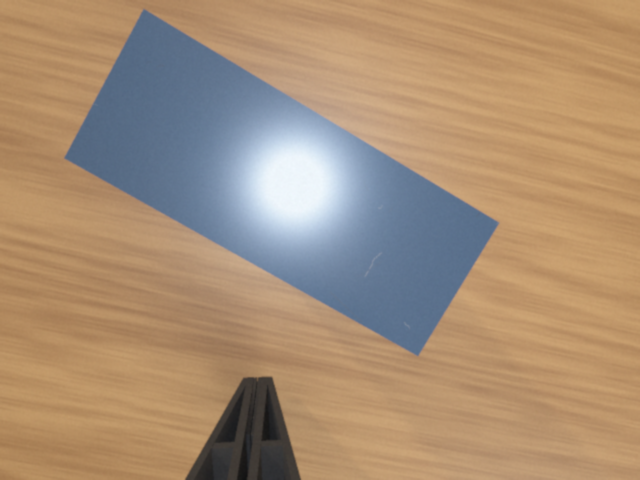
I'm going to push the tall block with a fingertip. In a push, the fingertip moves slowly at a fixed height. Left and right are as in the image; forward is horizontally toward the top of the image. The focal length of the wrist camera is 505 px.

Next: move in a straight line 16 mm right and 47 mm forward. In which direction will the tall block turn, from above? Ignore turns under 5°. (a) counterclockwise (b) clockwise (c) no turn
a
